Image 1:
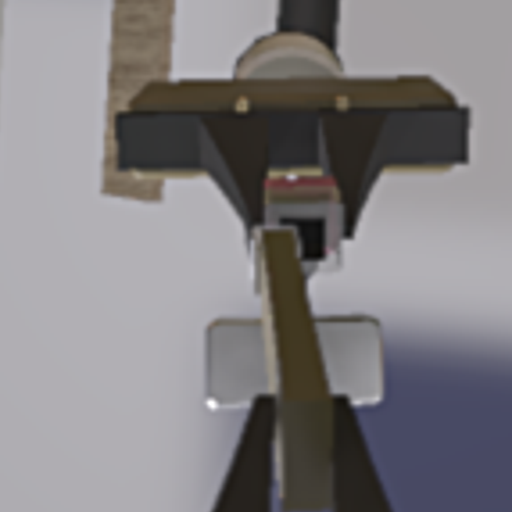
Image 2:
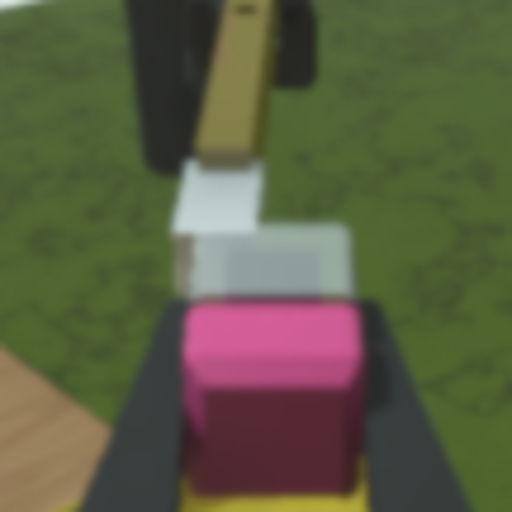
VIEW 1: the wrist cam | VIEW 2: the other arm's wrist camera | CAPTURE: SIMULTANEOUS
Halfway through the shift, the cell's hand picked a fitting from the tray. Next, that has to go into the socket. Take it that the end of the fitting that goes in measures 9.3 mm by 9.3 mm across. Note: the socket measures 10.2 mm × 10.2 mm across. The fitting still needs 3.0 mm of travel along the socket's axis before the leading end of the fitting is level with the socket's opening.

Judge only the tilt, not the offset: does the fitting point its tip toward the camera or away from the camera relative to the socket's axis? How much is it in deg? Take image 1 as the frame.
Toward, 1°

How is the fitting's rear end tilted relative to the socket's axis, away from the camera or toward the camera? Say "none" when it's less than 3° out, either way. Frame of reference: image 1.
none

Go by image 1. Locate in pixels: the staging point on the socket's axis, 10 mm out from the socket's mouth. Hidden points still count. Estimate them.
(304, 253)

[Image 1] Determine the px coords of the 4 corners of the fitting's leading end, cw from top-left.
(253, 228), (294, 227), (293, 266), (253, 267)

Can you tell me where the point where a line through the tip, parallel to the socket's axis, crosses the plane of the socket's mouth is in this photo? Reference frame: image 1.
(273, 243)

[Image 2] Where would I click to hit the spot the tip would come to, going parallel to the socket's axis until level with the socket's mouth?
(214, 281)

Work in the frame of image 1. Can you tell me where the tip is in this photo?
(273, 247)

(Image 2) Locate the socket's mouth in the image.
(272, 287)

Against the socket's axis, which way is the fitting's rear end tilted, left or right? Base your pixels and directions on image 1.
Right

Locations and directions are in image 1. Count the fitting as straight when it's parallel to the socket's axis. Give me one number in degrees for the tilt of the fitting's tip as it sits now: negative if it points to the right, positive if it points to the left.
+3°

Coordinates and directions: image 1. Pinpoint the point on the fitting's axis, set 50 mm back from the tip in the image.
(289, 349)

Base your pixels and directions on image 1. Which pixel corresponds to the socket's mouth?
(303, 238)

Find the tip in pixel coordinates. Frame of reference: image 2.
(215, 265)

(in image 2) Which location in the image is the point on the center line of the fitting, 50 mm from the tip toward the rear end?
(246, 65)

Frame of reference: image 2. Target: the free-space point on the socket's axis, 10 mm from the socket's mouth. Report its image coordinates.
(272, 236)

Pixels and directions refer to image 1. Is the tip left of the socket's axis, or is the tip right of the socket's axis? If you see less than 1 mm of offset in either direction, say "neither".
Left

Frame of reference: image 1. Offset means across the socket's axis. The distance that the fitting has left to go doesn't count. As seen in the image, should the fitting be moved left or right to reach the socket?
Right
